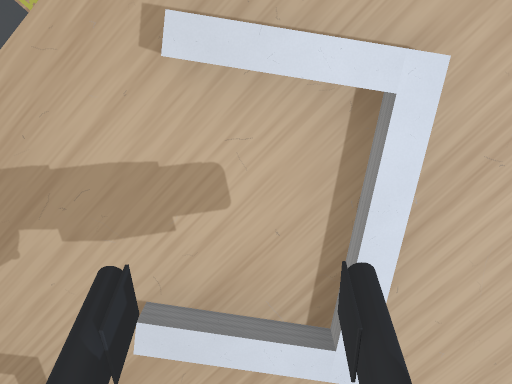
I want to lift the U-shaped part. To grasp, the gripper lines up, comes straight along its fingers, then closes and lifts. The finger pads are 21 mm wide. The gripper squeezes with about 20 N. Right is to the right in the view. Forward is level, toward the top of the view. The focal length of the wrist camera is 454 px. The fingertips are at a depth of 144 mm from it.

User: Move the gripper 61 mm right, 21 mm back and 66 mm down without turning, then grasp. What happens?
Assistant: It's held firmly, and lifts cleanly.
